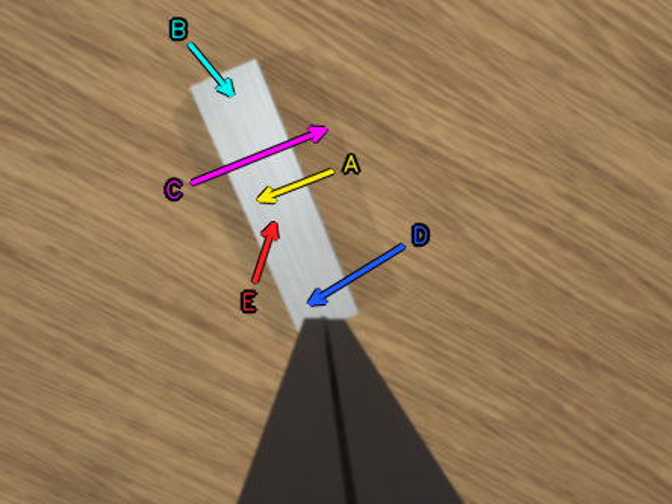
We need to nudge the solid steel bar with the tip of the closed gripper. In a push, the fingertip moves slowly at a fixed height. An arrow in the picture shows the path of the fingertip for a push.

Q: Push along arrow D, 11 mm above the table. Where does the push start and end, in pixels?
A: From (402, 246) to (311, 302)

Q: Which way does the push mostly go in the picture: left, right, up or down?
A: left

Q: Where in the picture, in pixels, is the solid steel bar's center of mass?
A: (279, 202)

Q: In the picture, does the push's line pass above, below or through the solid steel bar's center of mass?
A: Below it

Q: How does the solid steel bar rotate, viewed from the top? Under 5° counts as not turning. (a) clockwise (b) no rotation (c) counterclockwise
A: a
